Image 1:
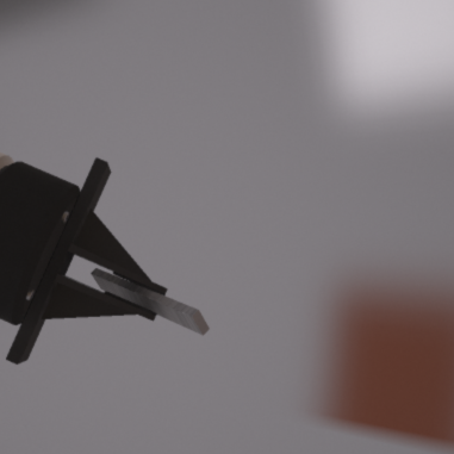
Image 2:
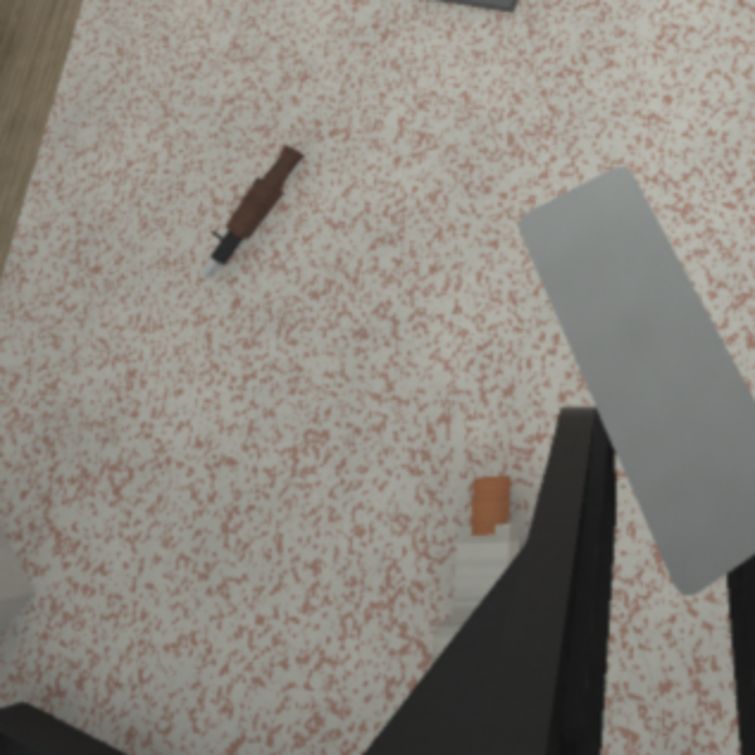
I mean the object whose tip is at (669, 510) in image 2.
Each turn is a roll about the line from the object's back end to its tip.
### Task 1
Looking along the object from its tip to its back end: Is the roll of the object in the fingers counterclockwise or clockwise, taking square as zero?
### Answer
Clockwise
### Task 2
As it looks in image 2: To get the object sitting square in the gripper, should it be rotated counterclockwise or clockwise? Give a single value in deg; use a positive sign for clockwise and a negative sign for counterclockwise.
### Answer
28
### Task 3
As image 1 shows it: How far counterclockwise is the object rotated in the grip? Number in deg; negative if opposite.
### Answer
-28
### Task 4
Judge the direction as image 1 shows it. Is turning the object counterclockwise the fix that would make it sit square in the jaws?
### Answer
Yes
